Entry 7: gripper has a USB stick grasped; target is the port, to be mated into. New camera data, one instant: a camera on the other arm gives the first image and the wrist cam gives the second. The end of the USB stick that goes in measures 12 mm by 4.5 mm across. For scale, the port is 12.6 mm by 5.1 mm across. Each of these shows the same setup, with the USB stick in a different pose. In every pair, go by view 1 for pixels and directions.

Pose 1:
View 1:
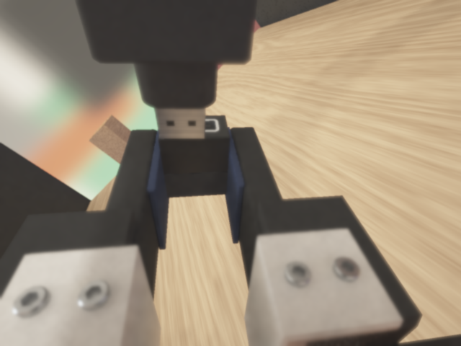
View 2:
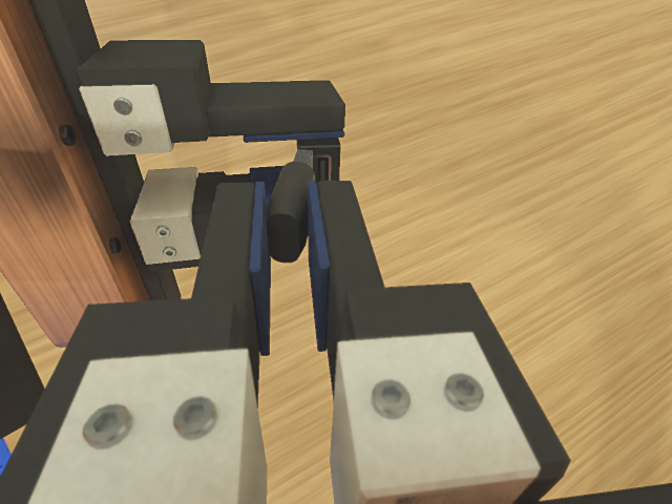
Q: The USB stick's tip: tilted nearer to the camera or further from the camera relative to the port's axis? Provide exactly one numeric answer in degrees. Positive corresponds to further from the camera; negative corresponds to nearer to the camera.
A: 12
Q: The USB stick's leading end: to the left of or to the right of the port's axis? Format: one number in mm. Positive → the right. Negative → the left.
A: -3.3
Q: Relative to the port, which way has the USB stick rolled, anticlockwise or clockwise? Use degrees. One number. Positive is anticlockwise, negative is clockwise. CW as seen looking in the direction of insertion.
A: -1
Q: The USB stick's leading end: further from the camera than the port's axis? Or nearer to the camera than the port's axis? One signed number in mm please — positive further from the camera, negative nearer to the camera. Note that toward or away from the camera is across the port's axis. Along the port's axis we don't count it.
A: -4.4
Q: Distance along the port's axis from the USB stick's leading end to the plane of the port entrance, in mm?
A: 0.6 mm

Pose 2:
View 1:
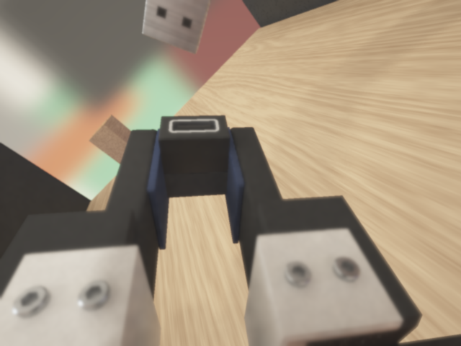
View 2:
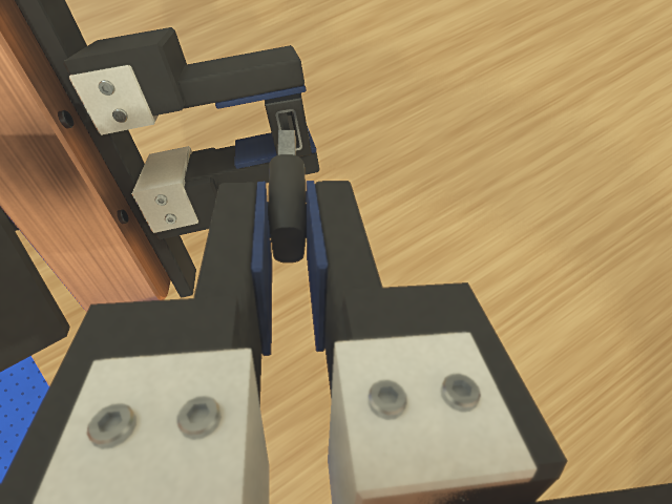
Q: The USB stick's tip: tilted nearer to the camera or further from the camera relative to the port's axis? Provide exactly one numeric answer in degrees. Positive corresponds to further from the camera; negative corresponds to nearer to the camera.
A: 5
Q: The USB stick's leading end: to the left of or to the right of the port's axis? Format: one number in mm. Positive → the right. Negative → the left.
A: -4.2
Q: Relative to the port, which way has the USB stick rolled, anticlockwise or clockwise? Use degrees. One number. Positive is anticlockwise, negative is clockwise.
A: -10
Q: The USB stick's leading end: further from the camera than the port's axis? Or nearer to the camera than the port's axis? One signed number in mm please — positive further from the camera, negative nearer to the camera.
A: -0.1
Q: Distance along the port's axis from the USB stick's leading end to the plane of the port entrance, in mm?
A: 22.7 mm

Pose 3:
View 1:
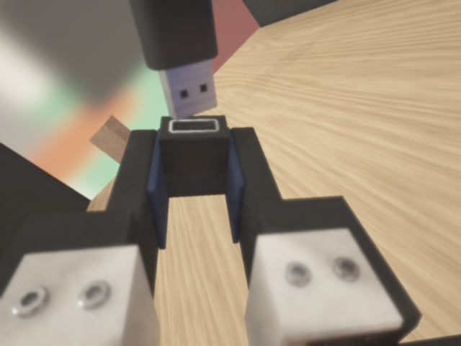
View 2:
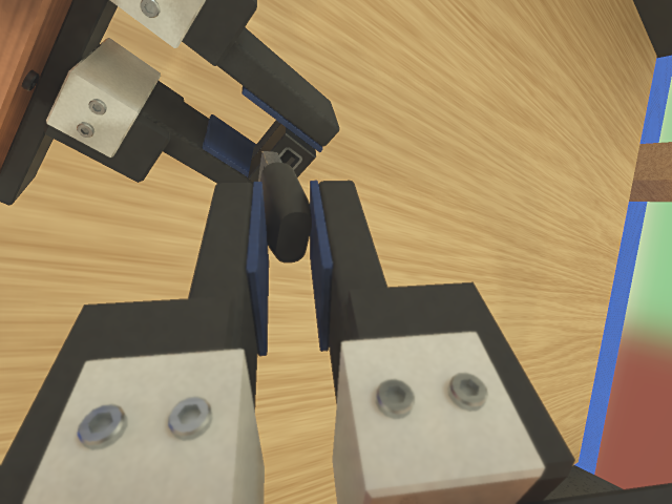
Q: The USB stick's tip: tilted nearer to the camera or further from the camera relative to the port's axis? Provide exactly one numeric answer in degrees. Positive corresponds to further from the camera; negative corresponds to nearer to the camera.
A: -10
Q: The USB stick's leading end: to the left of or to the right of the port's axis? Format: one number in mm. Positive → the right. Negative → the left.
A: 0.2
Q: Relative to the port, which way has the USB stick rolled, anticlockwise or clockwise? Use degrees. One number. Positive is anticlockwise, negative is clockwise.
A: 28
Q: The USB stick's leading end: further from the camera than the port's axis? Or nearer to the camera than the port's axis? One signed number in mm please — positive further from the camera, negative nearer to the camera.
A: -4.8
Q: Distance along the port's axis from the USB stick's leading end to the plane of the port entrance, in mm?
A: 7.3 mm
